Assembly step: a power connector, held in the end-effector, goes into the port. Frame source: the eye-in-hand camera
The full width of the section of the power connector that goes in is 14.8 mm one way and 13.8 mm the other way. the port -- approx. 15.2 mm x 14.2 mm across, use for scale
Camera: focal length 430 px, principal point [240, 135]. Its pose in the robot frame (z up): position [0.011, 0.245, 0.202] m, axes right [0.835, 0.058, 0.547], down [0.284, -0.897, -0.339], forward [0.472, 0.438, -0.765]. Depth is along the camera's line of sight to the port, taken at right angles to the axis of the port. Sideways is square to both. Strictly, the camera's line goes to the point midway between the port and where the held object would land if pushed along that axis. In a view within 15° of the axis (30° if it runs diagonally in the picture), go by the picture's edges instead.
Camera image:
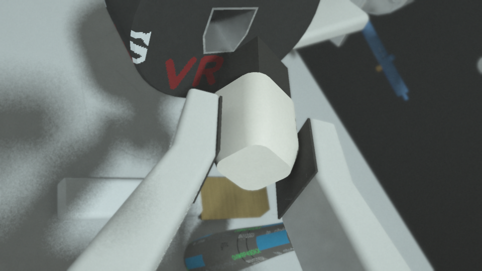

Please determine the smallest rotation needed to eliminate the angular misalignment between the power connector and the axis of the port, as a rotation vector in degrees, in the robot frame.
[-7, 8, 27]
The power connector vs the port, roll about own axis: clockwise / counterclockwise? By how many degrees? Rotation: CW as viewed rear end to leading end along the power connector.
Clockwise, 32°
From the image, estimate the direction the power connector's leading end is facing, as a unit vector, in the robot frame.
[0.10, 0.96, -0.26]
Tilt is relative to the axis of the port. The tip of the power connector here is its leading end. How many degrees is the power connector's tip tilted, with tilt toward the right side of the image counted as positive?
20°
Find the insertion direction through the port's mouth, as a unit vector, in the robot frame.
[-0.38, 0.86, -0.35]
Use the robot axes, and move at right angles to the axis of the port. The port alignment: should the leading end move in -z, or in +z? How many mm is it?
-z, 0.1 mm
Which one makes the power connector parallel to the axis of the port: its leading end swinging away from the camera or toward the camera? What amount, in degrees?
Toward, 21°
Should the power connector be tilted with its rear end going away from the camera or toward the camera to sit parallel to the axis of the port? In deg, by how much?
Away, 21°
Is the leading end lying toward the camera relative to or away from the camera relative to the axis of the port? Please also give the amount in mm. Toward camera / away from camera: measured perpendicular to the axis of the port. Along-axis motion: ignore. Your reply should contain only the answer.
Toward, 0.1 mm
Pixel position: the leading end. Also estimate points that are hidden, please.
[251, 65]
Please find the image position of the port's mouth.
[227, 31]
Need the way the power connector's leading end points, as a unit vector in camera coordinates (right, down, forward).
[0.00, -0.75, 0.67]
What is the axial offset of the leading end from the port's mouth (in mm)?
15.0 mm
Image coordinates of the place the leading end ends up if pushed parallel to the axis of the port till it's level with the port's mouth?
[227, 30]
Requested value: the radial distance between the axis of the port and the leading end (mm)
0.2 mm
